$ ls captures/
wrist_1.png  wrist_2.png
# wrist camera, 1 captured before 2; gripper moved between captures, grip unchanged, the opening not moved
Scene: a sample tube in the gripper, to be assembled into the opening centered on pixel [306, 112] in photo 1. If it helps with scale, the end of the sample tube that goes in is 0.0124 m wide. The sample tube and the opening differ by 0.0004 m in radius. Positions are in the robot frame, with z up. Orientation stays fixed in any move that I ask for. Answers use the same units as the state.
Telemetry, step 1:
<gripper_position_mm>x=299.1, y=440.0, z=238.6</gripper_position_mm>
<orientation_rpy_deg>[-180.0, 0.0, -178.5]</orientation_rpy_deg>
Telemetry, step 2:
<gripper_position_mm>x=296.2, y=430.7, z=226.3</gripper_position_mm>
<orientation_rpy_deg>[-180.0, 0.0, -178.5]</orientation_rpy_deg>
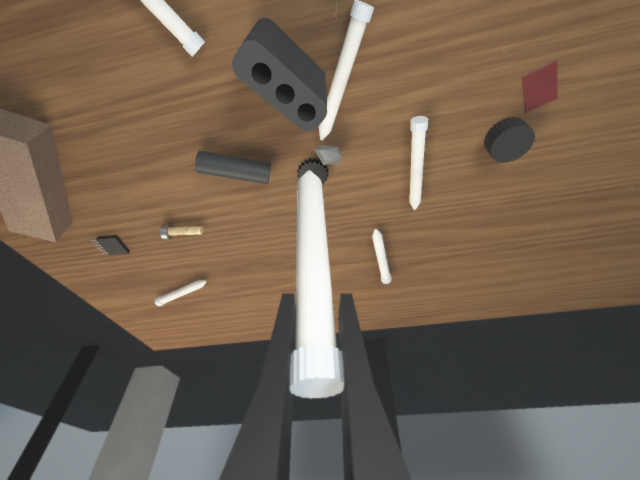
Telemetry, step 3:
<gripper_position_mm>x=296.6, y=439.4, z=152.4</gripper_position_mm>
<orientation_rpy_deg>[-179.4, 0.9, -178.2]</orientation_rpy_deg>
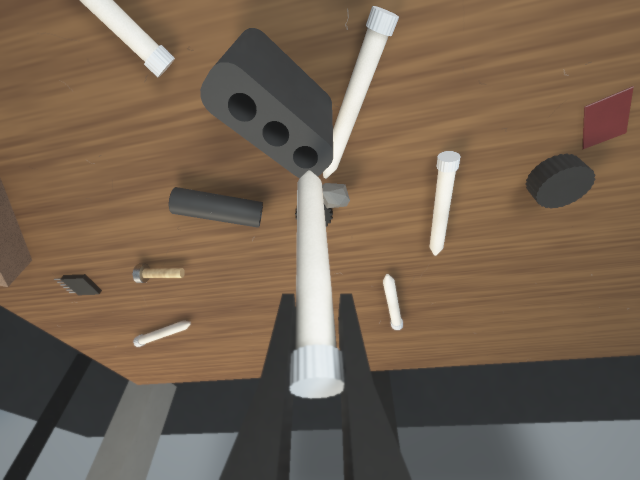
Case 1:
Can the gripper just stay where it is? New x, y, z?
x=296.6, y=439.4, z=152.4
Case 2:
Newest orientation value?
[-179.4, 0.9, -178.2]
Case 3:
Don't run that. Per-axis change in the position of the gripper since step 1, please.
x=-2.5, y=-0.6, z=-86.2
